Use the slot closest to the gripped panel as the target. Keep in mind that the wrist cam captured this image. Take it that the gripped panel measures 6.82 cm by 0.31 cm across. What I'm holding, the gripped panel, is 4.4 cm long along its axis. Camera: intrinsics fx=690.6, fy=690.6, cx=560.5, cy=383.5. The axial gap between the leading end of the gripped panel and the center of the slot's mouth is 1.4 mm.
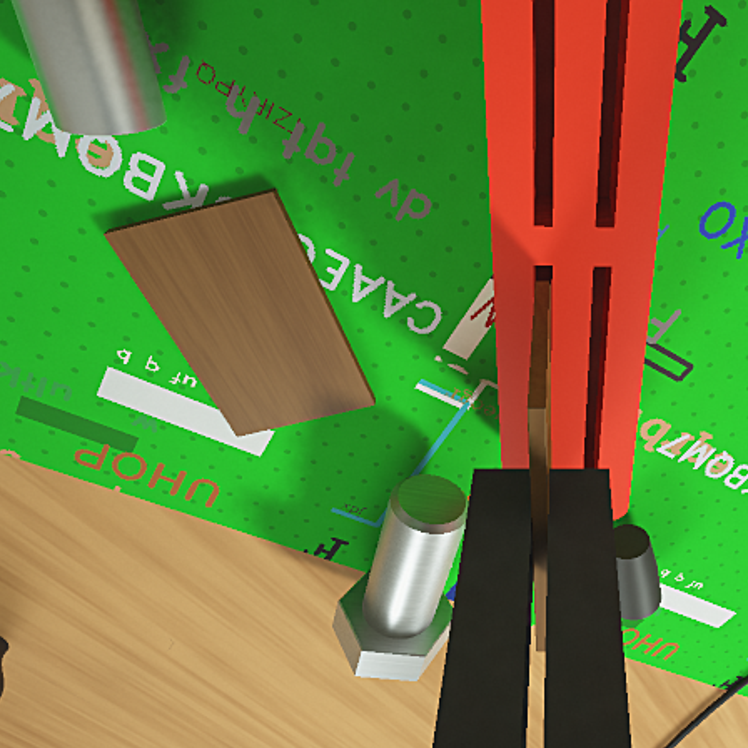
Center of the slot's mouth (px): (542, 395)
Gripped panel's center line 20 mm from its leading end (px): (542, 463)
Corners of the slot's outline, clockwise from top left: (533, 265), (552, 265), (549, 497), (534, 497)
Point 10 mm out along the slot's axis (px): (541, 421)
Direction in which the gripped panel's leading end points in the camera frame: [0.00, -0.59, 0.81]
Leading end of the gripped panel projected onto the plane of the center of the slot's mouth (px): (544, 403)

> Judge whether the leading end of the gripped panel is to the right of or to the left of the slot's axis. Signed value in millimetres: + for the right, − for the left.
0.6

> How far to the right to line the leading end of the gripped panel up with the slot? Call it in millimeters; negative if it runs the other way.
-0.6

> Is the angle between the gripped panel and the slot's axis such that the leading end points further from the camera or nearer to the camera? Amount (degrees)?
0°

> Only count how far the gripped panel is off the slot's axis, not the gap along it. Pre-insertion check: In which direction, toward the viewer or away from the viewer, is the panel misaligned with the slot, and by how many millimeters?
Away from the viewer, 2.4 mm

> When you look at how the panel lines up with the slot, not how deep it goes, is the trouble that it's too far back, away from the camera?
Yes

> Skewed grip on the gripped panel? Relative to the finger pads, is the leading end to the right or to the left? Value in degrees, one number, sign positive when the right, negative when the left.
0

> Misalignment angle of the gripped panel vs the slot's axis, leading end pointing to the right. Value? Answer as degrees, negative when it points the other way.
0
